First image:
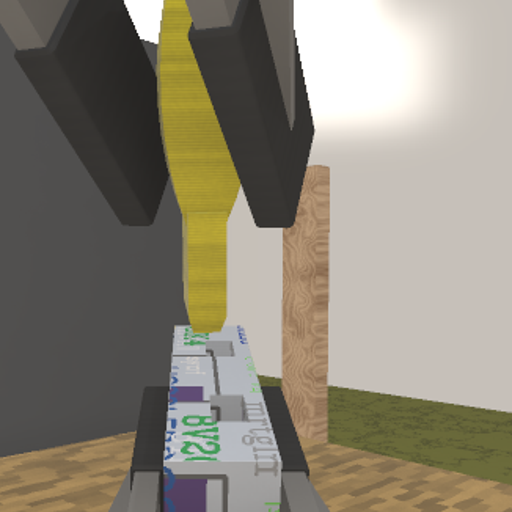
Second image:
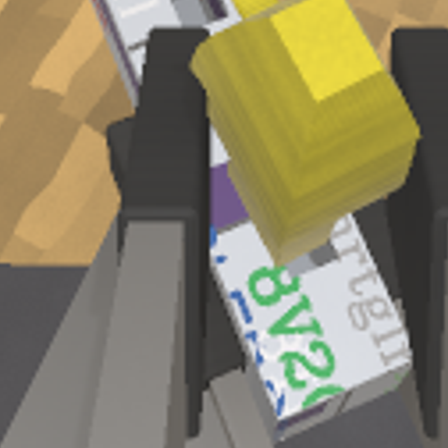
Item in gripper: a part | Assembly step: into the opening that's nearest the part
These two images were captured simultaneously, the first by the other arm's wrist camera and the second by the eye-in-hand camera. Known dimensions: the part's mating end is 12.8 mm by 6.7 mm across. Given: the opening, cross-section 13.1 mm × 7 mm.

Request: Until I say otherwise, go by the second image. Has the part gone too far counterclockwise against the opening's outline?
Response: Yes
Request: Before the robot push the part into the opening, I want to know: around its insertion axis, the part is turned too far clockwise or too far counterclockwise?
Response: Too far counterclockwise
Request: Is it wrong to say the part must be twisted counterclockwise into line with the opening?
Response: Yes
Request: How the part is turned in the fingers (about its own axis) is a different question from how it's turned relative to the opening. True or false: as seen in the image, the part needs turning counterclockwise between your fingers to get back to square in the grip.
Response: False
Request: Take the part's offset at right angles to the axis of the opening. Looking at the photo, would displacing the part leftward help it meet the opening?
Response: No
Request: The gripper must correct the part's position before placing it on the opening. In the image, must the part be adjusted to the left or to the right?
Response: To the right
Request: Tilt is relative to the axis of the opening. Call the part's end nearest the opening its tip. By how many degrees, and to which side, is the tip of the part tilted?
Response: 1.5° to the left
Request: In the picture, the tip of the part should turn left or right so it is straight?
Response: right
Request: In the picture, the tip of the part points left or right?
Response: left
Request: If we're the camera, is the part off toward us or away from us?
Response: toward us
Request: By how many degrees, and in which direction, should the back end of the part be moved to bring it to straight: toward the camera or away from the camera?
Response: 3.4°, away from the camera
